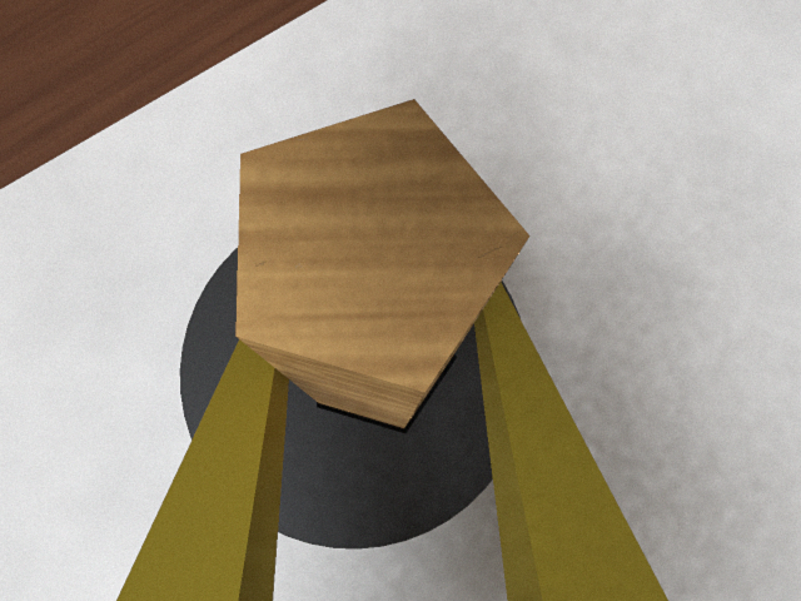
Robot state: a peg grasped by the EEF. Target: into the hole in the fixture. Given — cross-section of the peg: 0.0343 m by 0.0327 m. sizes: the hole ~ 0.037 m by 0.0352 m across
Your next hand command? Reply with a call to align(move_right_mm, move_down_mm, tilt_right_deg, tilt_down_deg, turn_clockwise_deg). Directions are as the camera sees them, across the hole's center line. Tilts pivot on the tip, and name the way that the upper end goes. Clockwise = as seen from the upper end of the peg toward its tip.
align(0.1, -0.2, 0, 0, 0)
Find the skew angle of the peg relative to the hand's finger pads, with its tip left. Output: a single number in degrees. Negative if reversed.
0
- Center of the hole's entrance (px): (379, 359)
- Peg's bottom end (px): (378, 356)
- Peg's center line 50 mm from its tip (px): (375, 314)
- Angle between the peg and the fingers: 59 degrees
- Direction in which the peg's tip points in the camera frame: [-0.02, 0.22, 0.97]
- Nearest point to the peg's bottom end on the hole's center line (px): (379, 355)
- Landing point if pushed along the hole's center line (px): (379, 360)
